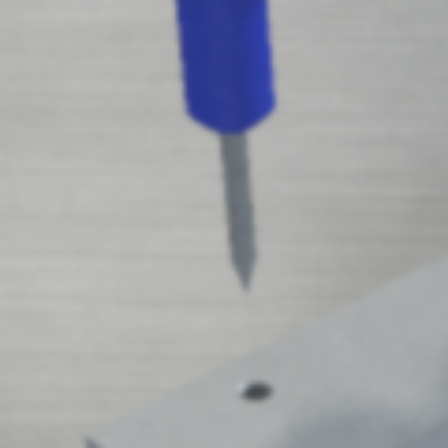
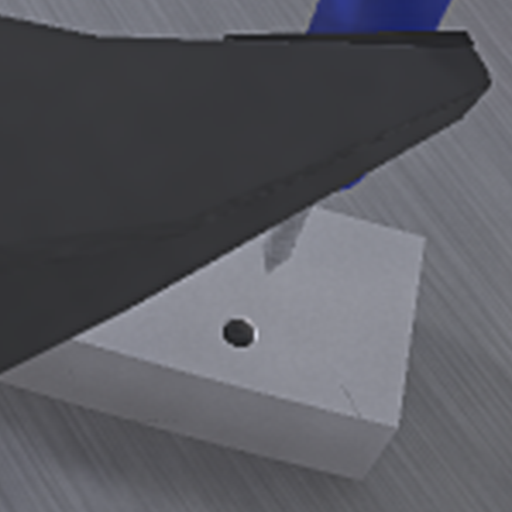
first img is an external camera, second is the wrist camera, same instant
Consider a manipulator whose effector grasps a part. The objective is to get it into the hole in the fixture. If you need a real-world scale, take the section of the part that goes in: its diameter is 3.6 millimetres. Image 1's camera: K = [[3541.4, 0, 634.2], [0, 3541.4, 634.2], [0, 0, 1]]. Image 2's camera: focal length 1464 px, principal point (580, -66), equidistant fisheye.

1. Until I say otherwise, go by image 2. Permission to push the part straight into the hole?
Yes. It's lined up and straight, so guide it straight in.
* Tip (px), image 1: (246, 291)
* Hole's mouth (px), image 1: (255, 391)
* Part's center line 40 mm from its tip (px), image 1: (222, 19)
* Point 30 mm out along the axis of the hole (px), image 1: (240, 198)
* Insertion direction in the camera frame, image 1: [0.00, 0.78, 0.62]
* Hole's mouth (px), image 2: (239, 332)
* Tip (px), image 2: (267, 271)
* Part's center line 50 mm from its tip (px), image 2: (375, 19)
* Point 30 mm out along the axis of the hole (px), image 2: (287, 214)
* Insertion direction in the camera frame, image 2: [-0.37, 0.66, 0.66]
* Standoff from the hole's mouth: 16.2 mm
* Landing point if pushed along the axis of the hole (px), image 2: (243, 330)
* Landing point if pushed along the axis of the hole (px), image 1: (254, 393)
